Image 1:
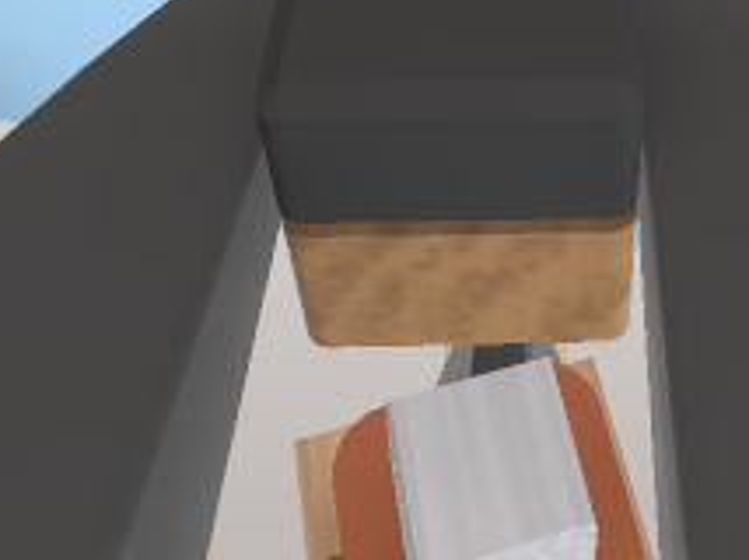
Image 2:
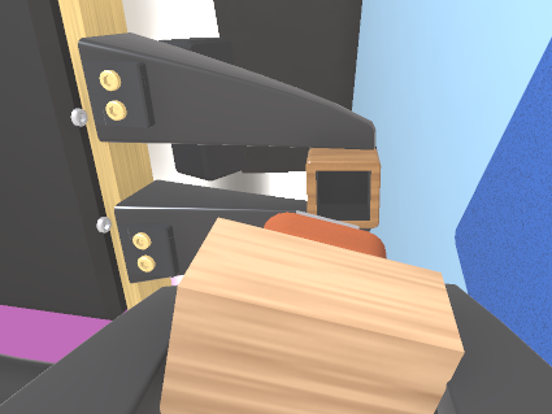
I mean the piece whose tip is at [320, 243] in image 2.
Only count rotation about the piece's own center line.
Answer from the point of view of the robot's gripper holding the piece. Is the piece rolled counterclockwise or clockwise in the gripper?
clockwise
